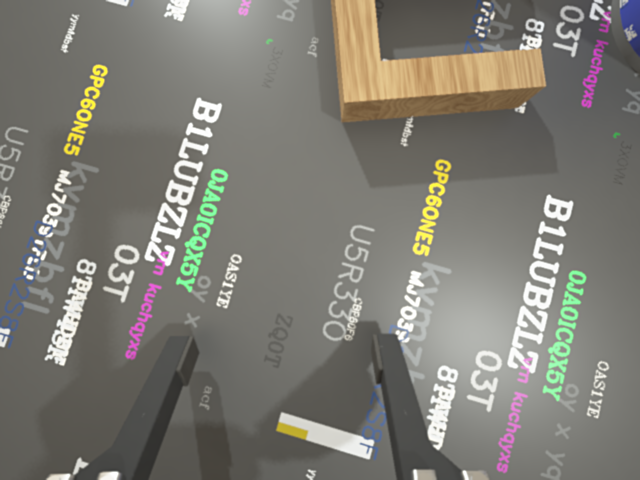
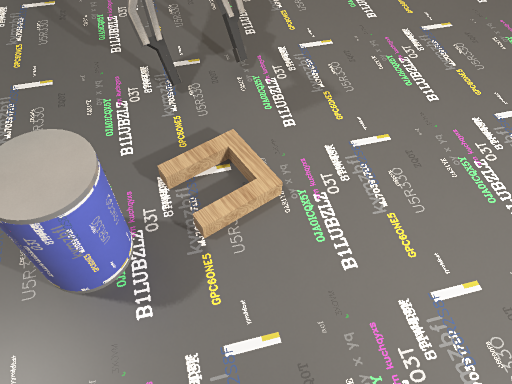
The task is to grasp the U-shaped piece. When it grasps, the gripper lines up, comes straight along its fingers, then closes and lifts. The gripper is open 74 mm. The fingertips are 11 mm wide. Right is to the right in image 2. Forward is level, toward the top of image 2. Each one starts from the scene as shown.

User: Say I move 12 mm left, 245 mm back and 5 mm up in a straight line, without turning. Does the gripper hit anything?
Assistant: Yes

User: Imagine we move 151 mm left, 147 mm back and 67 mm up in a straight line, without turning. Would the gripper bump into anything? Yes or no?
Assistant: No

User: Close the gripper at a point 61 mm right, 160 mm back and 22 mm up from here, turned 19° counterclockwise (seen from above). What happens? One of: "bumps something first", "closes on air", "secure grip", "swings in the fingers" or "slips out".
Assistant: closes on air
